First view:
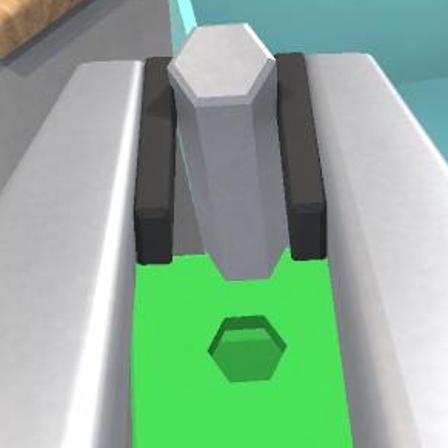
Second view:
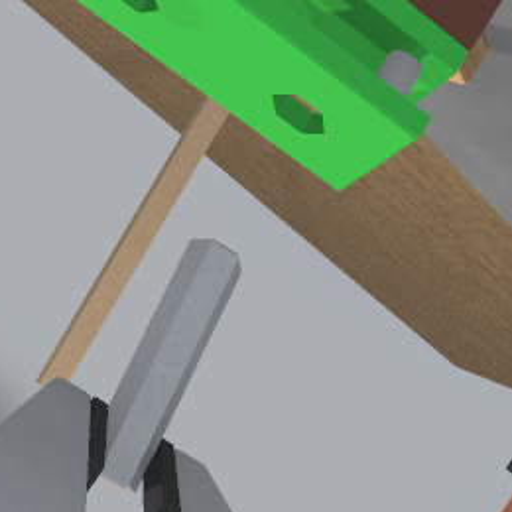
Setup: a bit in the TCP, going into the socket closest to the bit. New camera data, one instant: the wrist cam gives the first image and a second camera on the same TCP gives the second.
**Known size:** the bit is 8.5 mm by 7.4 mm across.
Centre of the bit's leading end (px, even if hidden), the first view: [246, 247]
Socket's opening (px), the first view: [247, 348]
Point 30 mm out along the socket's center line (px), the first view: [244, 211]
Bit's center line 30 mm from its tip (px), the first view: [225, 97]
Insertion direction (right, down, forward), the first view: [0.05, 0.65, 0.76]
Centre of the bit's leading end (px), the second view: [217, 253]
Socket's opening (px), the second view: [298, 114]
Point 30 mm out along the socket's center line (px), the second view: [192, 298]
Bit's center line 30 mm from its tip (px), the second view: [124, 444]
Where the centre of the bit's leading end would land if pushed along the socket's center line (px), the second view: [297, 114]
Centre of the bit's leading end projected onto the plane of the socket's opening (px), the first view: [247, 346]
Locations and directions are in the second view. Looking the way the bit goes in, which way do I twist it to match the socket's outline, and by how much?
Counterclockwise, 3°
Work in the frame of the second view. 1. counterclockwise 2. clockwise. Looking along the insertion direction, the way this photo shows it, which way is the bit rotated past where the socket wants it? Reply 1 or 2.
2
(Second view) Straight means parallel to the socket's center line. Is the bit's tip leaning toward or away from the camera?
It's leaning away from the camera.
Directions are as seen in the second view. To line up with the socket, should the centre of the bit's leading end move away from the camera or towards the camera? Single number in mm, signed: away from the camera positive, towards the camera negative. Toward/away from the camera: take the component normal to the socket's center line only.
-0.2
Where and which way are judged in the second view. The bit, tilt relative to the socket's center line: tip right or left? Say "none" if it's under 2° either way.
Left
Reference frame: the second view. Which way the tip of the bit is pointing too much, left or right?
It points too much to the left.
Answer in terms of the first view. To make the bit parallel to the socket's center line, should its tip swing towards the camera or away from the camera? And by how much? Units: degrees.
Towards, 6°
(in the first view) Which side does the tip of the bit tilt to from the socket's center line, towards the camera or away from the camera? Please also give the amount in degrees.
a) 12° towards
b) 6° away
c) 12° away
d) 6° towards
b
